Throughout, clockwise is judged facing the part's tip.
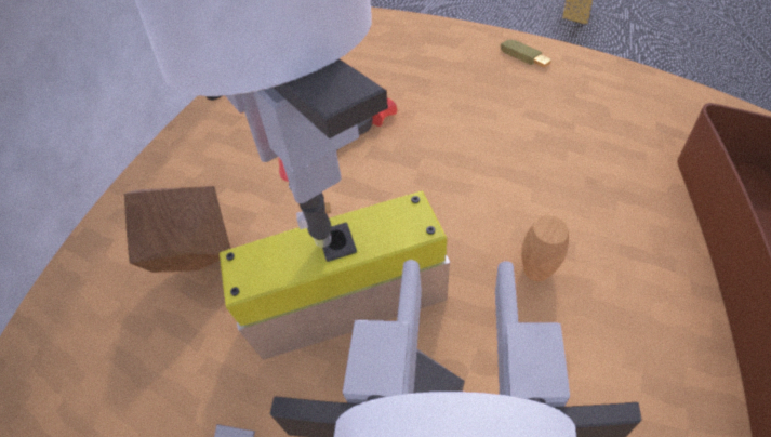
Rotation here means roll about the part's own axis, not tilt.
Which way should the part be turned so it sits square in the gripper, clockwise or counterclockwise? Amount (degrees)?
Clockwise, 25°
